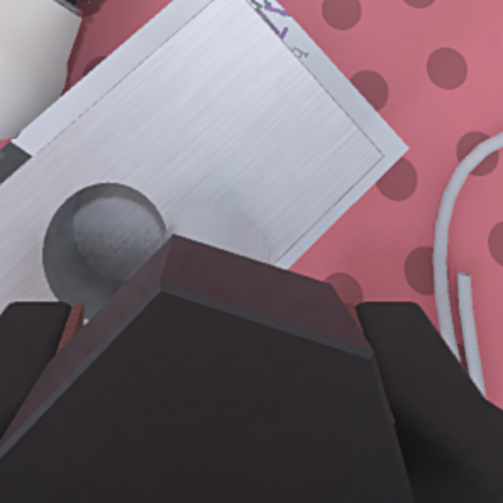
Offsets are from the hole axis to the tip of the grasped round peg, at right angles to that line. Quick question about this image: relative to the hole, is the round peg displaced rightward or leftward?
It's displaced rightward.
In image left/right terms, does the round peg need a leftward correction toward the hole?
Yes
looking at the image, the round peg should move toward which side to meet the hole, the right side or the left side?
the left side
